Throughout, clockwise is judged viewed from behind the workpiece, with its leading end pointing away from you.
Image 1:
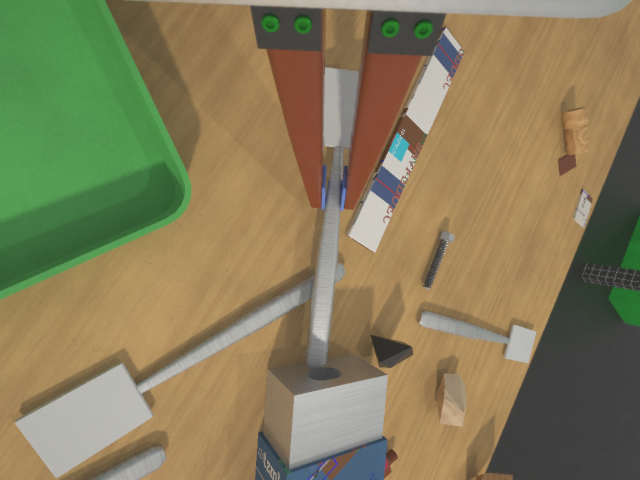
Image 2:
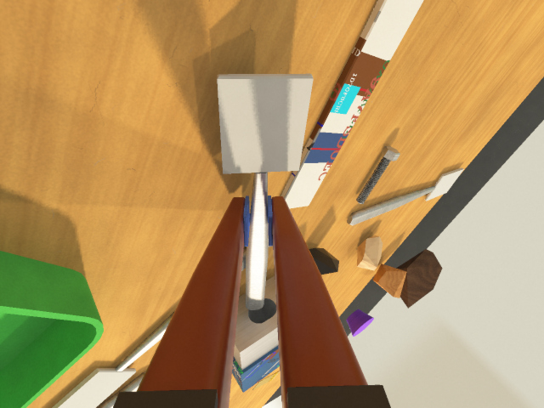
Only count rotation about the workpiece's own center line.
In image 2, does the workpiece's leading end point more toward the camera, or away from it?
away

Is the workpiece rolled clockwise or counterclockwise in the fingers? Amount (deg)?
counterclockwise, 6°

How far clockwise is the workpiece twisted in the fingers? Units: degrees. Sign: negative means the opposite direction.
-6

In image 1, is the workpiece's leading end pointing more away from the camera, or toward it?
away
